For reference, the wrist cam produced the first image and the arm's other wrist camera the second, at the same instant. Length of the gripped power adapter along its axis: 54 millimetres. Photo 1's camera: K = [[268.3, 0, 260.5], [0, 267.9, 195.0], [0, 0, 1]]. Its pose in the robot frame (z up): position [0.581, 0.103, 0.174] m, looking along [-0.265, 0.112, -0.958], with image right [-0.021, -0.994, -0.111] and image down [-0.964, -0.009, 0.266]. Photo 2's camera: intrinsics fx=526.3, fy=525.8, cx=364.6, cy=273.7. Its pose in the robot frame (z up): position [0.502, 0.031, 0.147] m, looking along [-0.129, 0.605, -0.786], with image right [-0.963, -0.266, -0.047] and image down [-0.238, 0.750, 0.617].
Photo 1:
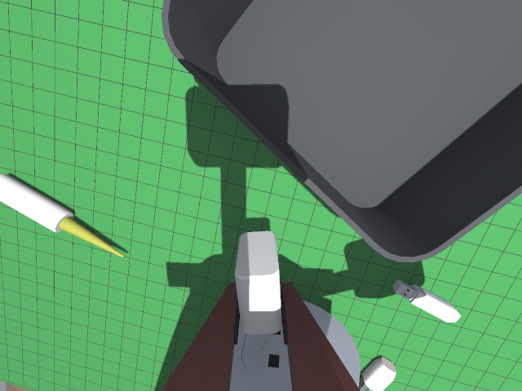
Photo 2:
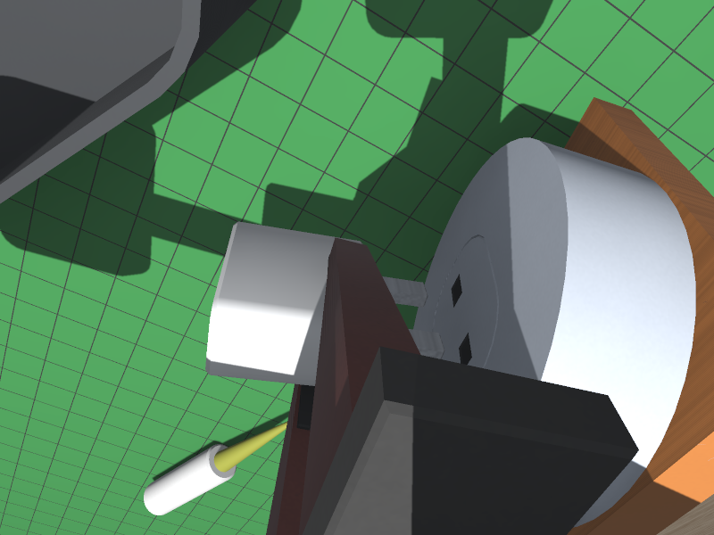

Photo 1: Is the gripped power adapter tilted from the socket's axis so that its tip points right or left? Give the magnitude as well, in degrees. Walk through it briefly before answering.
Tip at (263, 329)
50 mm back along its center line: (257, 256)
If it were straight, that would be at (264, 251)
The difference has a component of 6.4 px left
At about 1.91 px/mm, that's 6.4 / 1.91 = 3.4 mm
Its rear end leans asin(3.4 / 50) = 4° that way, so its tip points right
So: right, 4°
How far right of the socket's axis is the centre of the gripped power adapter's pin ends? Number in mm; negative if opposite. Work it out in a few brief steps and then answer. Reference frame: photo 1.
Tip at (263, 329), socket at (275, 344)
Gap along the axis ≈ 4.3 mm
Pushed straight in, it lands at (263, 335)
Its miss has a component of 11.6 px left
Scale that way ≈ 1.74 px/mm
Offset = 11.6 / 1.74 = 6.7 mm
So: -6.7
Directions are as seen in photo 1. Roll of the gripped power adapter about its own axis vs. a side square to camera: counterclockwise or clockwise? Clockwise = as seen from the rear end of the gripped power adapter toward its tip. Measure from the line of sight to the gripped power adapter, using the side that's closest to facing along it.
clockwise
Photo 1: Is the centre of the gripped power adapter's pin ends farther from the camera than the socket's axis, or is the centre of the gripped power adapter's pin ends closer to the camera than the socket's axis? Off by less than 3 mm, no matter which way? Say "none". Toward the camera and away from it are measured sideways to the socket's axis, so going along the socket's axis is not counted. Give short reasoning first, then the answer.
Photo 1: tip at (263, 329), socket at (275, 344)
Photo 2: tip at (432, 319), socket at (460, 319)
Let g be the gap along the axis, d the offset away from photo 1's camera, and s the offset to the right in photo 1
s ≈ -6.7 mm
In photo 1 it looks 7.2 mm out along the axis: 0.71 g + 0.7 d + 0.02 s = 7.2
In photo 2 it looks 7.0 mm out along the axis: 0.94 g + 0.27 d - 0.19 s = 7.0
Solving: g = 4.4 mm, d = 6.1 mm
So: farther
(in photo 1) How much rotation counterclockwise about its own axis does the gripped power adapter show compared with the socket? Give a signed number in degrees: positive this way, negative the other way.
+6
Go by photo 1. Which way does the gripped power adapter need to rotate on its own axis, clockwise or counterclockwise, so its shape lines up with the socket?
clockwise
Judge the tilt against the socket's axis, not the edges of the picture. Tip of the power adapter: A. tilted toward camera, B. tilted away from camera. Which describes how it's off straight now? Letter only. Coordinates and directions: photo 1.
B
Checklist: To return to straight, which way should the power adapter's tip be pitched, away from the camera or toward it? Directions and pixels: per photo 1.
The tip should be pitched 6° toward the camera.
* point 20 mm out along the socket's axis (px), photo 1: (275, 314)
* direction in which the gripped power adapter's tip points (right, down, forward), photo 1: [0.07, 0.93, 0.36]
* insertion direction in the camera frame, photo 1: [0.00, 0.96, 0.27]
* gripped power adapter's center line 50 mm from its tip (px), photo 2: (236, 293)
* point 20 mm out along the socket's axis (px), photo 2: (382, 298)
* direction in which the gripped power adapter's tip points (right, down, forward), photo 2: [0.97, 0.14, 0.19]
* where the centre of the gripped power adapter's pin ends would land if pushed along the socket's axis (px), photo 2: (447, 323)
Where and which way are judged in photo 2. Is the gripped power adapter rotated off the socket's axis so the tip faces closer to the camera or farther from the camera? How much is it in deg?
farther, 3°
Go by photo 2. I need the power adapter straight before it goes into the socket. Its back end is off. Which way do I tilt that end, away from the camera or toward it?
Away from the camera.
